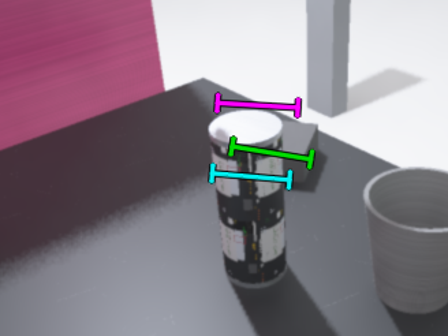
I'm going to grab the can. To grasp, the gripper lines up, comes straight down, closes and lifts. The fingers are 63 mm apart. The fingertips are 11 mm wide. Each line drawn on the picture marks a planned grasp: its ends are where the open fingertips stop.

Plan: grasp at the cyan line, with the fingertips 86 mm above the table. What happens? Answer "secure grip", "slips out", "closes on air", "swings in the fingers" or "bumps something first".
secure grip
